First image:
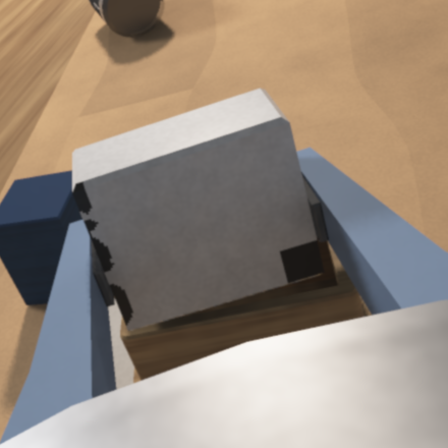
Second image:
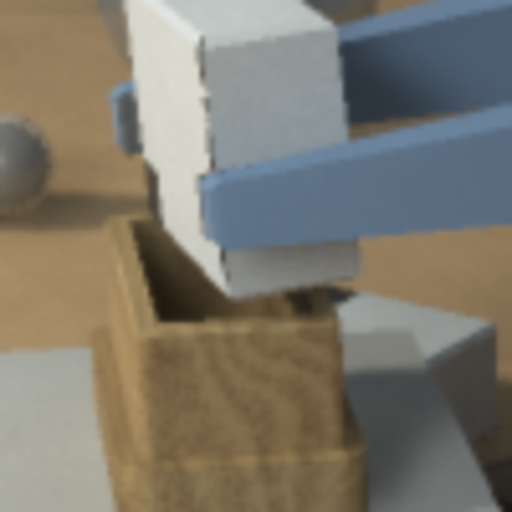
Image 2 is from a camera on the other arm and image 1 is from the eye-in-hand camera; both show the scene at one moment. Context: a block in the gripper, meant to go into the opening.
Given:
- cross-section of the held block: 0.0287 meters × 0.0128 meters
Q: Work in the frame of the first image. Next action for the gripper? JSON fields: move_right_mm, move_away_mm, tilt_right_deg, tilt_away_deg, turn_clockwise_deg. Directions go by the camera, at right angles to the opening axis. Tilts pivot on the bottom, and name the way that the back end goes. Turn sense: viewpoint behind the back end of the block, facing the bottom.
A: {"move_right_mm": 2.1, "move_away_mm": 3.0, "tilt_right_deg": -2, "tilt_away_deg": -4, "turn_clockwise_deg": 9}
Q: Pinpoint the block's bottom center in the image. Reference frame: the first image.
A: (217, 281)
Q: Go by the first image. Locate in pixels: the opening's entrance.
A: (229, 274)
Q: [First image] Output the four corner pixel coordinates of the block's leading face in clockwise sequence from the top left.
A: (128, 286), (296, 235), (318, 275), (134, 330)
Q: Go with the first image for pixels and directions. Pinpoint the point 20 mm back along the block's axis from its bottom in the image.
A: (181, 166)
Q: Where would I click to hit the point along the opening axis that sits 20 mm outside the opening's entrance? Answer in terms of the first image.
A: (193, 168)
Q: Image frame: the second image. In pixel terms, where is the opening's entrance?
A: (217, 265)
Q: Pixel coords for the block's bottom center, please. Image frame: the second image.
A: (252, 249)
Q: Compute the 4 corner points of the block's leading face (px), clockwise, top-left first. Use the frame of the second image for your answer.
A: (160, 220), (268, 200), (353, 280), (236, 302)
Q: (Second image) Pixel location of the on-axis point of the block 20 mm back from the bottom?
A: (230, 47)
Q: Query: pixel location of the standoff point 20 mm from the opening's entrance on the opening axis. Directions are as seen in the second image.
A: (210, 64)
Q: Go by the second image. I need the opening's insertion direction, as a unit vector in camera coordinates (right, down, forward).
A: [0.05, 0.99, 0.16]
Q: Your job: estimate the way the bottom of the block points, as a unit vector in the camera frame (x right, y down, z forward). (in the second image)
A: [0.12, 0.98, 0.15]
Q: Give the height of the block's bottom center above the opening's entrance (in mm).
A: 1.9 mm
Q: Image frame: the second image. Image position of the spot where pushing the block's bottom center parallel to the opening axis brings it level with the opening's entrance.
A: (253, 268)
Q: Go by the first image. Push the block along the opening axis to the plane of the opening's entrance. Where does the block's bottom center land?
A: (221, 290)
